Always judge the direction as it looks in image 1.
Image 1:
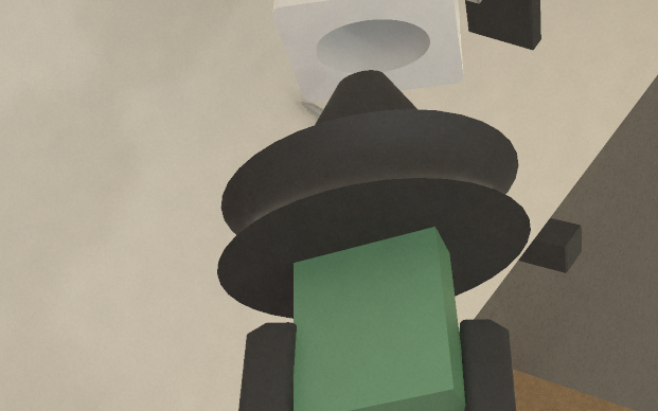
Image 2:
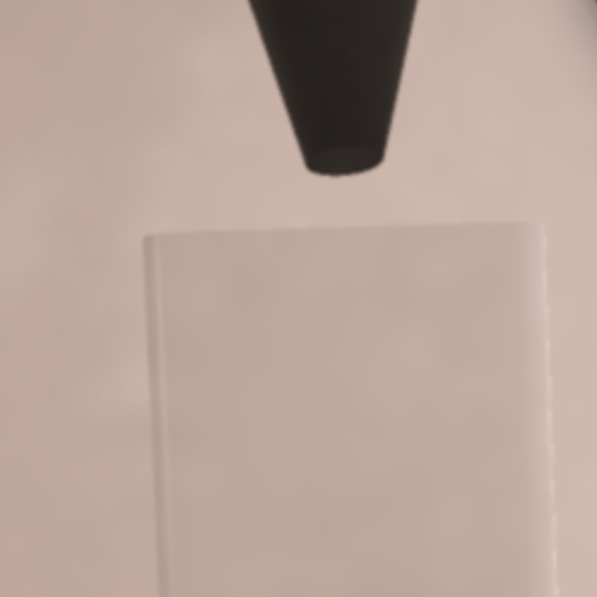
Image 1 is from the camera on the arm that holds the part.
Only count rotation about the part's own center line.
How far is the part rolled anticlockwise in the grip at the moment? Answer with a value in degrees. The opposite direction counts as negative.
18.1
